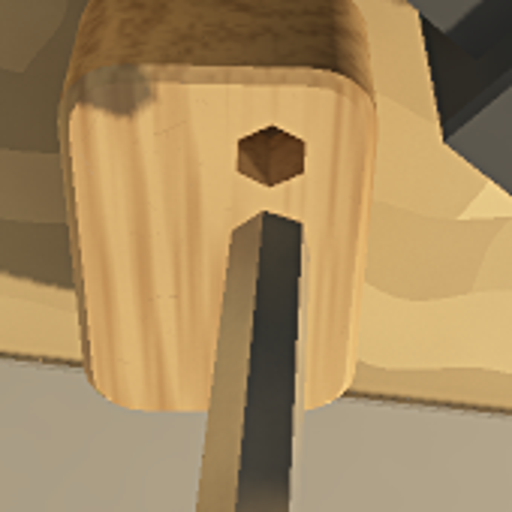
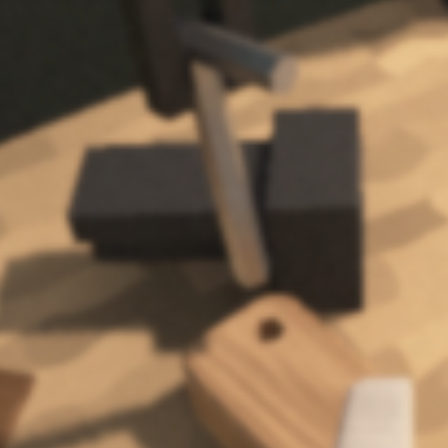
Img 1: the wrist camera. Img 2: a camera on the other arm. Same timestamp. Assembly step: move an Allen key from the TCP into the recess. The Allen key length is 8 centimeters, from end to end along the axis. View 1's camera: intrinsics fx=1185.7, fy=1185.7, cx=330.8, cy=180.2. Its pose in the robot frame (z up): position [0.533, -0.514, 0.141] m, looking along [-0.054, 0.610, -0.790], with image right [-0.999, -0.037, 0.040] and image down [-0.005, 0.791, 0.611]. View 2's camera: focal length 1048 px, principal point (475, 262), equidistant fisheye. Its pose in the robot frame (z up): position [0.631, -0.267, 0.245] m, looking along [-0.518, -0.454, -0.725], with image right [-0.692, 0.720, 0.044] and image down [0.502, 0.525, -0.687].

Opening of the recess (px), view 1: (270, 156)
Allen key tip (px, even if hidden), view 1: (271, 240)
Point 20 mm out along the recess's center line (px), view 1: (270, 265)
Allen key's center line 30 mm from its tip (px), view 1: (253, 449)
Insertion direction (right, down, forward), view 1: [-0.04, -0.61, 0.79]
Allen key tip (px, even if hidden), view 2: (253, 276)
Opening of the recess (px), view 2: (268, 330)
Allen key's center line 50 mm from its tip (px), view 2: (216, 131)
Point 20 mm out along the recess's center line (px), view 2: (260, 281)
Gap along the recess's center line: 19.6 mm
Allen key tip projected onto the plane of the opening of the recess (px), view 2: (261, 323)
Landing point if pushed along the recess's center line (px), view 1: (271, 135)

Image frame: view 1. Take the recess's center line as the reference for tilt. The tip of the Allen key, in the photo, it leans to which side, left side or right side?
right

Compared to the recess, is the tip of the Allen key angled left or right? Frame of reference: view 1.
Right.

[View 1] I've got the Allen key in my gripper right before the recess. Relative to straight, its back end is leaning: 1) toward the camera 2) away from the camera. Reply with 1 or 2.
1

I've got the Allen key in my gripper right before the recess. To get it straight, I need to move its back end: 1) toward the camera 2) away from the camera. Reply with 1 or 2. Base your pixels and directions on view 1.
2

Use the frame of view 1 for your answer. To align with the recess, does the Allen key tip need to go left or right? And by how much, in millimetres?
0.0 mm

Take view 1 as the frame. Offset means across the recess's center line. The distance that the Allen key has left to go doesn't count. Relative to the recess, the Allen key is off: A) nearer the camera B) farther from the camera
A

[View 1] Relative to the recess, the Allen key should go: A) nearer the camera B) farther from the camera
B

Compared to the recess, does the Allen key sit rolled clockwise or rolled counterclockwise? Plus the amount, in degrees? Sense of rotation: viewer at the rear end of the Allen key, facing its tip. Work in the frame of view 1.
Counterclockwise, 12 deg

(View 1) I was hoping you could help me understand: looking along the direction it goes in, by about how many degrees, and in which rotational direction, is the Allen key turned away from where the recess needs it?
12° counterclockwise

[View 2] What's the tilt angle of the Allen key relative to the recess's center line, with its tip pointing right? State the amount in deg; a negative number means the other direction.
+4

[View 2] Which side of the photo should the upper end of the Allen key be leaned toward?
The right.
